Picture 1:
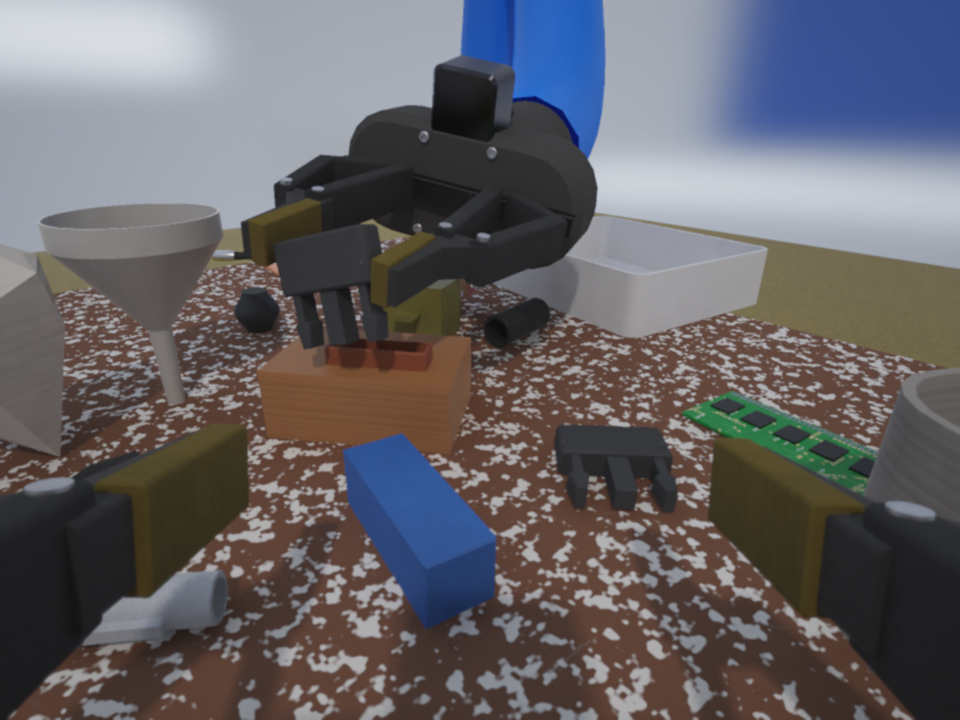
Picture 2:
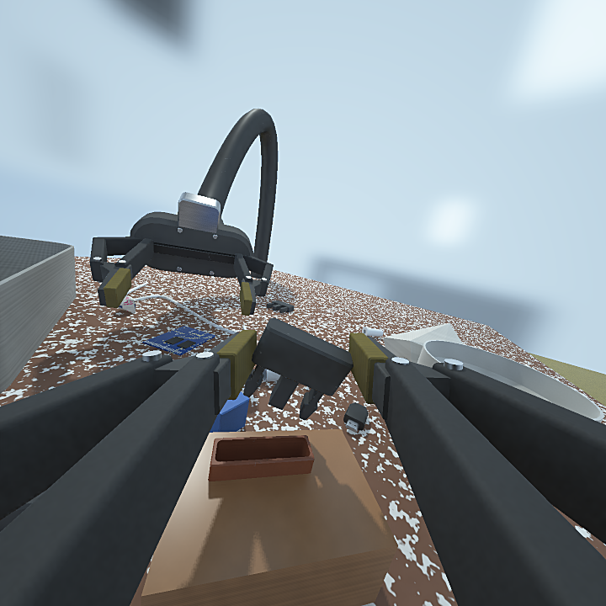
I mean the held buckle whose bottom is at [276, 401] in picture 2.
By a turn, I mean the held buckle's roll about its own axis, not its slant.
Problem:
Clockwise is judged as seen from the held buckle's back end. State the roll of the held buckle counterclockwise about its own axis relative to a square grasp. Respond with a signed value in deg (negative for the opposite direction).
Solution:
-3.6
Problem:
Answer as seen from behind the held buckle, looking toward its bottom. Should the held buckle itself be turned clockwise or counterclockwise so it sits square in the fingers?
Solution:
Counterclockwise
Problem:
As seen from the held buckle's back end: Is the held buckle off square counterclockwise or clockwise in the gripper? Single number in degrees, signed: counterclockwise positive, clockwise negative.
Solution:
-3.6
